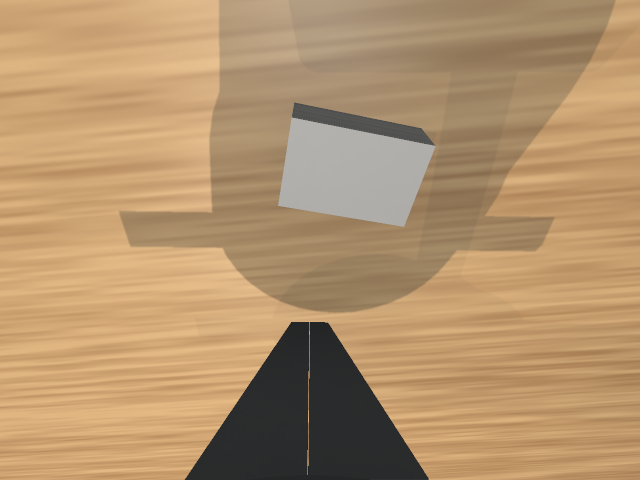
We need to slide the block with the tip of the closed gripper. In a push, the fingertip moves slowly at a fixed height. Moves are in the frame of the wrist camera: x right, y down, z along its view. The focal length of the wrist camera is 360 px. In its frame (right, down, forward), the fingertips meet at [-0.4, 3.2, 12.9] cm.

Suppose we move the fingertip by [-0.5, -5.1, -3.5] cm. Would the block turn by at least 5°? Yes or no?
Yes

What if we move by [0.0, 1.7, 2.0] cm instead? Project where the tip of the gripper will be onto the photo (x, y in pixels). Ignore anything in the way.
[310, 357]

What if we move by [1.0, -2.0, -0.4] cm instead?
[337, 273]

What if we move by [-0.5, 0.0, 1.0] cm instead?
[297, 321]
